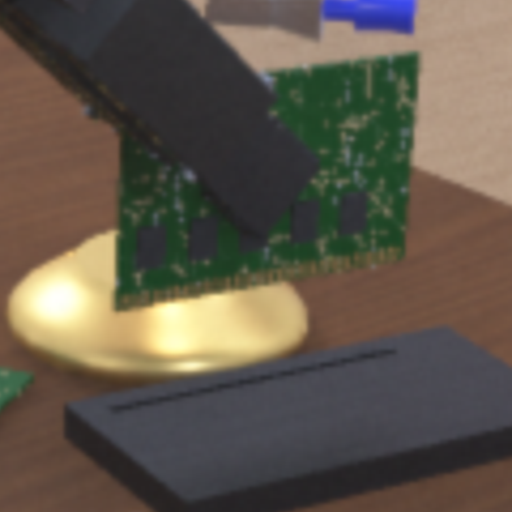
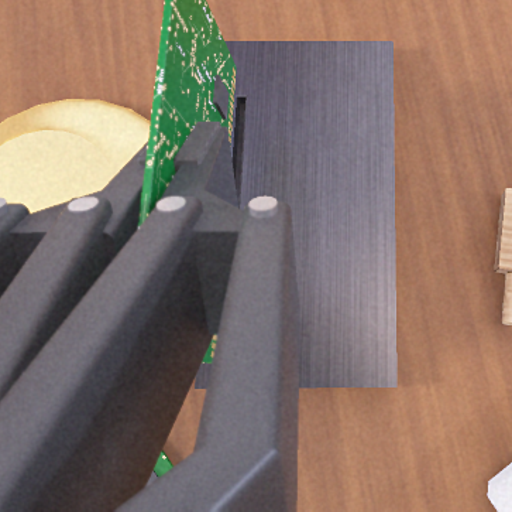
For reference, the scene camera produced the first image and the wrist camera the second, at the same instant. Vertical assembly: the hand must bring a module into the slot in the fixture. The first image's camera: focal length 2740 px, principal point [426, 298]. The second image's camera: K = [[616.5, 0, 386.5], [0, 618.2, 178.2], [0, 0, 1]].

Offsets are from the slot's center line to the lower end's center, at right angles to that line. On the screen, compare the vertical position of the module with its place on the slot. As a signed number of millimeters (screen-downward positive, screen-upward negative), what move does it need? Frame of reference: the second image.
-2.6 mm
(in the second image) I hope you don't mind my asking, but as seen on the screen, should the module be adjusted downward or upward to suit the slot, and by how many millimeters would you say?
Upward, 2.6 mm
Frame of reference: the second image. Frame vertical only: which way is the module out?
Toward the bottom
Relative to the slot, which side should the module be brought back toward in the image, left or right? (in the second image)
Left
